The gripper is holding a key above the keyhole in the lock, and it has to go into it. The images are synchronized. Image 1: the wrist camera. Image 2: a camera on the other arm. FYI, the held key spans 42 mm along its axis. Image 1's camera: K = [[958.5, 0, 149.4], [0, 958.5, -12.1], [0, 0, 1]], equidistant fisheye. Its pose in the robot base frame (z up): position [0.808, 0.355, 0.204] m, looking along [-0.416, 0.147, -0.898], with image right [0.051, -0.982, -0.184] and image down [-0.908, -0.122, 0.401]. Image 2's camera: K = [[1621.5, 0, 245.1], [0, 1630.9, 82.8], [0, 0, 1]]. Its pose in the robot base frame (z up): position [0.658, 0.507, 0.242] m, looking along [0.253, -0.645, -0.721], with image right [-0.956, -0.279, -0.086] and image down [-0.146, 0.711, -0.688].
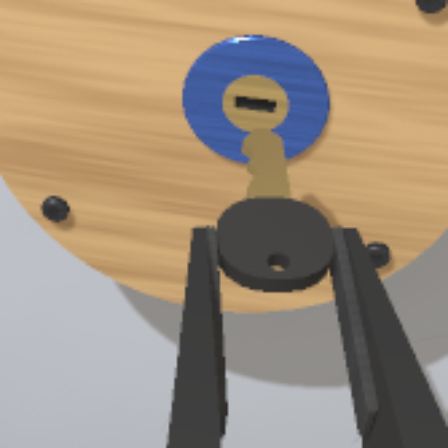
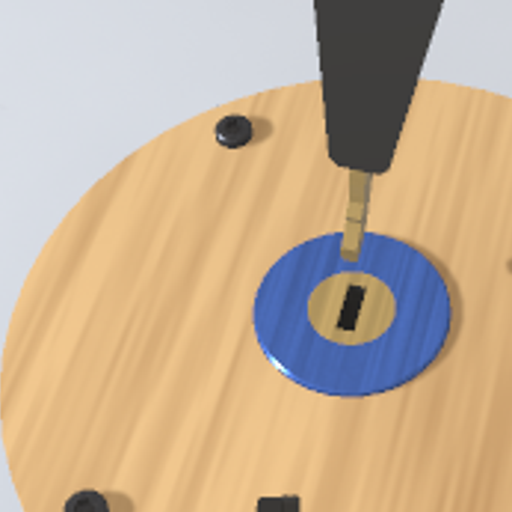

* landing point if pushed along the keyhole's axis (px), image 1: (264, 105)
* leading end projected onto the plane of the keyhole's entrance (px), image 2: (353, 298)
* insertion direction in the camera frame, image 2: [0.09, 0.69, 0.72]
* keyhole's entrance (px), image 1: (255, 104)
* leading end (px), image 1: (259, 132)
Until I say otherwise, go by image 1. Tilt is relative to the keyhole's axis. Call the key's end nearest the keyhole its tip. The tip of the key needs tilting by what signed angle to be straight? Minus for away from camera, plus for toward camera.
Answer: -5°
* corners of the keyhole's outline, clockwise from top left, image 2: (348, 284), (366, 287), (354, 331), (335, 328)
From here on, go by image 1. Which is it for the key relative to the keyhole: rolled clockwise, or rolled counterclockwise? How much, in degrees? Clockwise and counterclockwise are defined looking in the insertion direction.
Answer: counterclockwise, 1°
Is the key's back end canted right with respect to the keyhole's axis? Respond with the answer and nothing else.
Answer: yes
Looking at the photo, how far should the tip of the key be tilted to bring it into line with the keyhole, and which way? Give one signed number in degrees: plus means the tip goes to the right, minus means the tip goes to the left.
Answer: 11°
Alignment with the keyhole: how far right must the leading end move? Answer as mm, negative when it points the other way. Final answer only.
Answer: -1.9
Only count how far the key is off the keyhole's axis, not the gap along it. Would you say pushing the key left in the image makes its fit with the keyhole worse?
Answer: No
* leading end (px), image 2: (351, 255)
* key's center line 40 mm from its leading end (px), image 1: (278, 277)
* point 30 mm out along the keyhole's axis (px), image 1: (240, 185)
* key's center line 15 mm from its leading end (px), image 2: (360, 183)
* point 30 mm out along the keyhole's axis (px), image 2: (343, 186)
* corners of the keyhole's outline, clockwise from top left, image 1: (235, 95), (276, 100), (274, 112), (234, 107)
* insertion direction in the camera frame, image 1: [0.18, -0.40, 0.90]
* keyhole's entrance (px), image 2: (351, 307)
